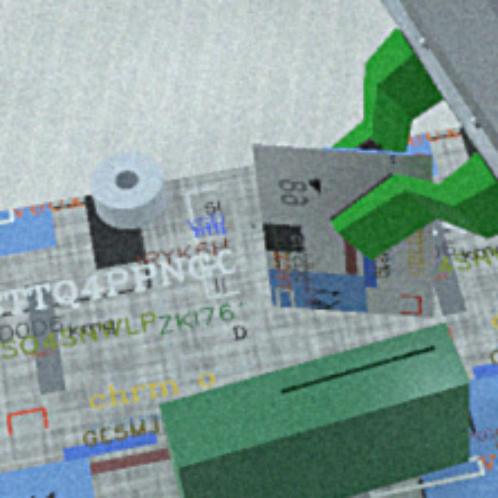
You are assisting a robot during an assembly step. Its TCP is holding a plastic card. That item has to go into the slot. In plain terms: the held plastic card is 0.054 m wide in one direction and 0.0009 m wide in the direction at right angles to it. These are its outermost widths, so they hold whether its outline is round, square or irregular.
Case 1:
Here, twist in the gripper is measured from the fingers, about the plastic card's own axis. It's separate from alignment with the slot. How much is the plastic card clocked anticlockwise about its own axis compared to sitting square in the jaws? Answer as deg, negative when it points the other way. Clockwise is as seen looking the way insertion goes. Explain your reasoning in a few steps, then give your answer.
Across its tip, its midline runs from (276, 305) to (430, 317)
Square in the fingers, that would run from (282, 340) to (422, 283)
So it's rolled about 32° clockwise
Answer: -32
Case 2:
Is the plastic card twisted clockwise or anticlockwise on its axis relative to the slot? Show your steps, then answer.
Across its tip, its midline runs from (276, 305) to (430, 317)
Matched to the slot, that would run from (279, 332) to (426, 290)
So it's rolled about 24° clockwise
Answer: clockwise
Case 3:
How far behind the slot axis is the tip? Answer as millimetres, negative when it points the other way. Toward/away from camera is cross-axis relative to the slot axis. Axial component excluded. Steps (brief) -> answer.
Tip at (353, 311), slot at (358, 369)
Gap along the axis ≈ 27.4 mm
Pushed straight in, it lands at (356, 356)
Its miss has a component of 13.4 px away from the viewer
Scale that way ≈ 2.46 px/mm
Offset = 13.4 / 2.46 = 5.4 mm
Answer: +5.4
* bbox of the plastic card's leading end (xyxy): [276, 304, 430, 318]
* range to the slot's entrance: 69.8 cm
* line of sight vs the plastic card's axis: 34°
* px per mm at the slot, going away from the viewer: 2.5
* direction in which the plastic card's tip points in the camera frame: [0.01, 0.59, 0.81]
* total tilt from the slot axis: 0°
